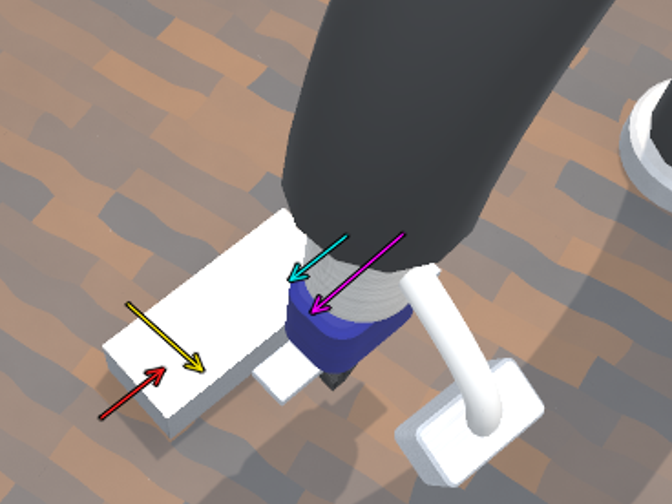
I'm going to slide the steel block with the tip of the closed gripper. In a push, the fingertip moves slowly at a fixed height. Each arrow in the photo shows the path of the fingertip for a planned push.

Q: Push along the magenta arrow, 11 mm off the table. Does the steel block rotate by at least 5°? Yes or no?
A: Yes
